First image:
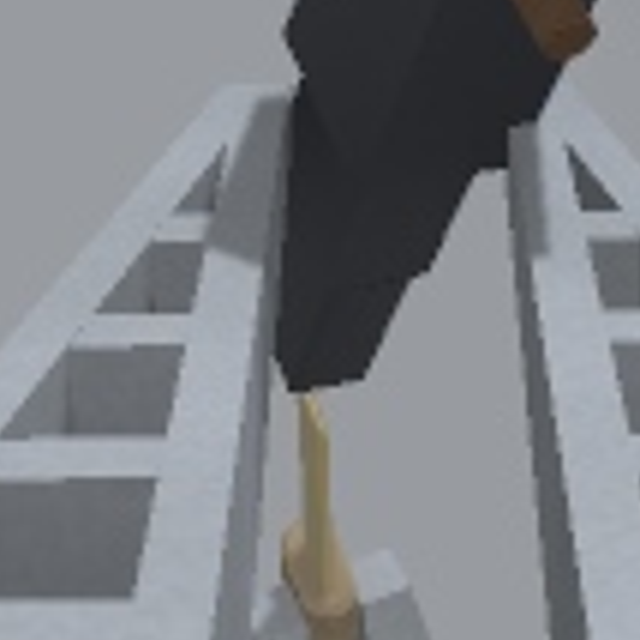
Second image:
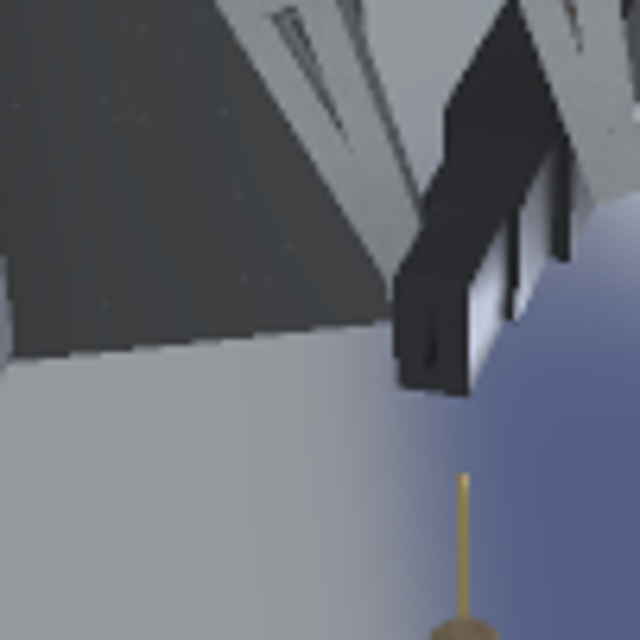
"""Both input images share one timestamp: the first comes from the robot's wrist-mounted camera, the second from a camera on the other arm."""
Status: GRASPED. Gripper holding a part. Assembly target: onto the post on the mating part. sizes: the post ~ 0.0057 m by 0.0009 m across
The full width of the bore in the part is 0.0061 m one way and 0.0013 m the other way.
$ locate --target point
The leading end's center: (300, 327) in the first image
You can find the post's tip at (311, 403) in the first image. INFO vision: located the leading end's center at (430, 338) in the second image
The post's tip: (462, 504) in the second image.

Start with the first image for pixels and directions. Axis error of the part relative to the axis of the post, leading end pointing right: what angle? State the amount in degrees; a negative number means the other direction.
-17
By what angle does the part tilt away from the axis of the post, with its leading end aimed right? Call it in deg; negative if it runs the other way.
-17
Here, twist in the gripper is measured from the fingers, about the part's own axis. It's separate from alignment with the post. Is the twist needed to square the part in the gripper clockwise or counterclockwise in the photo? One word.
clockwise
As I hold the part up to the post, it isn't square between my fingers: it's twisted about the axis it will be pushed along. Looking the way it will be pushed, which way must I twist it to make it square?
Clockwise
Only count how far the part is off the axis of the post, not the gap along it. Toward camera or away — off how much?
6 mm toward the camera.
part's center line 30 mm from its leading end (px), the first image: (417, 54)
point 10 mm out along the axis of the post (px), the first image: (307, 324)
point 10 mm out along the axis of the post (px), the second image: (460, 440)
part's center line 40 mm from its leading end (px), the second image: (544, 111)
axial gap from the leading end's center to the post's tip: 17 mm
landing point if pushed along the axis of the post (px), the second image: (430, 441)
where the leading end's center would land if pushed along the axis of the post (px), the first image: (307, 465)
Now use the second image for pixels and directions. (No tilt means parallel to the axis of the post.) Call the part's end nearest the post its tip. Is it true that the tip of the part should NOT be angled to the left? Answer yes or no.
yes
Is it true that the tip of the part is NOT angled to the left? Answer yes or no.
no
